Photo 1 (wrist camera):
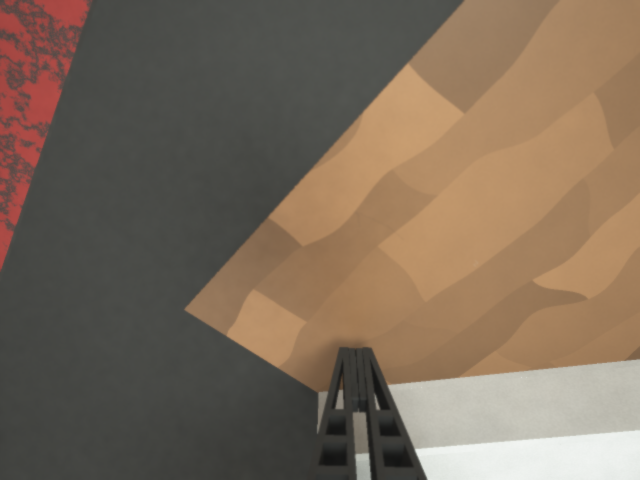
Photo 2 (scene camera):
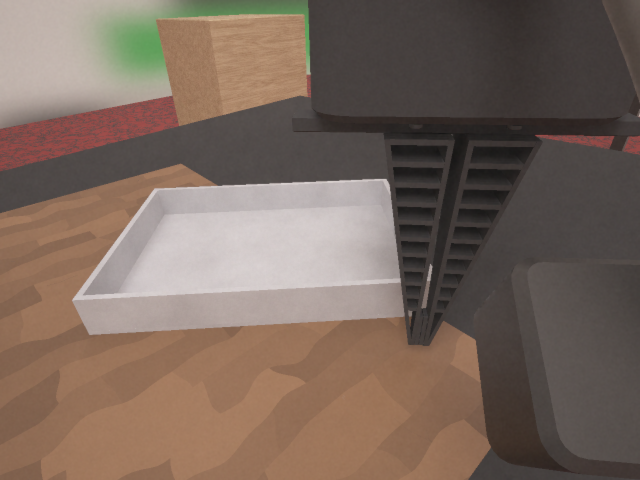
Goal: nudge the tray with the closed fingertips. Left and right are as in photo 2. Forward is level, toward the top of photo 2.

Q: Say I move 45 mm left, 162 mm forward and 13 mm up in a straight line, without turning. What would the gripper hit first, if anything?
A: The tray
